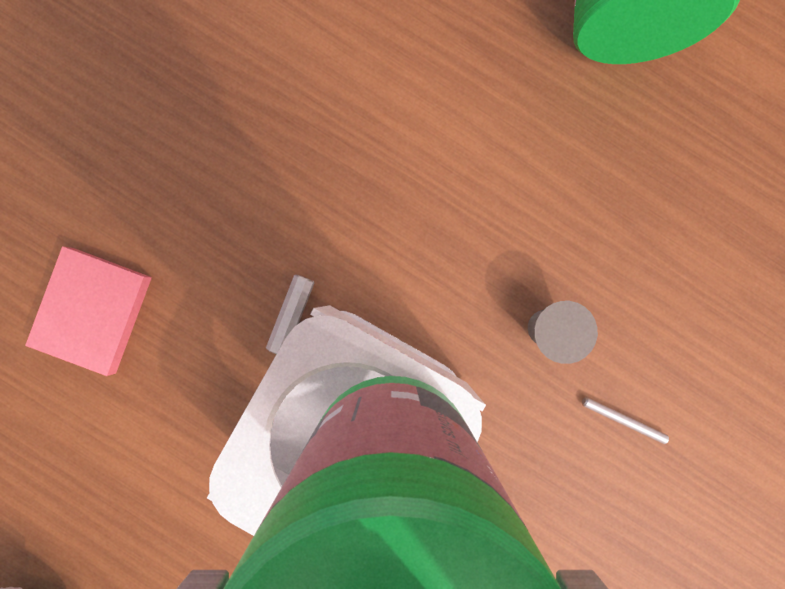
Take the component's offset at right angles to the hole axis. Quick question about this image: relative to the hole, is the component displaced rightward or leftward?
It's displaced rightward.
